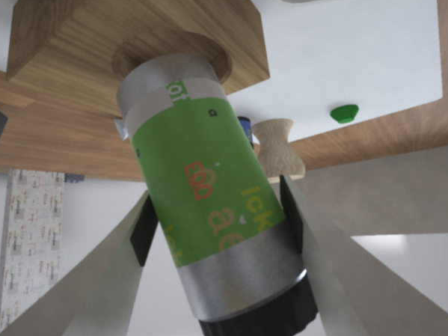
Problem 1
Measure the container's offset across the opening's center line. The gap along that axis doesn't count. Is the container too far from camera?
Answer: No

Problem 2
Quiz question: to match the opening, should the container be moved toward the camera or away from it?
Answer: Away from it

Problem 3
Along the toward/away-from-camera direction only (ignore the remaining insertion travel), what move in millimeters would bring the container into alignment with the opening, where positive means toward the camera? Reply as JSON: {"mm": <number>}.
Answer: {"mm": -3}

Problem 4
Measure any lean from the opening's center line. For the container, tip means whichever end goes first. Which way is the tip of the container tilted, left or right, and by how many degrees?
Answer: Left, 18 degrees

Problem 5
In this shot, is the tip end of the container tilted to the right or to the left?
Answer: It's tilted to the left.

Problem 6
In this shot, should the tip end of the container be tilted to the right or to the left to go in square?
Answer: It should be tilted to the right.

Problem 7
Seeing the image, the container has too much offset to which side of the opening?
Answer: The left

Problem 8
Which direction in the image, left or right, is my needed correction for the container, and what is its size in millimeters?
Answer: Right, 5 mm

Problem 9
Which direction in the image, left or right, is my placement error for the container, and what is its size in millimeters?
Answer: Left, 5 mm

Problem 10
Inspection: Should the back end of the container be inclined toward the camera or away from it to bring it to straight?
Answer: The back end should be inclined 6° away from the camera.

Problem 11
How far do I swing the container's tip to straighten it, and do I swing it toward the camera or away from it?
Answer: 6°, toward the camera
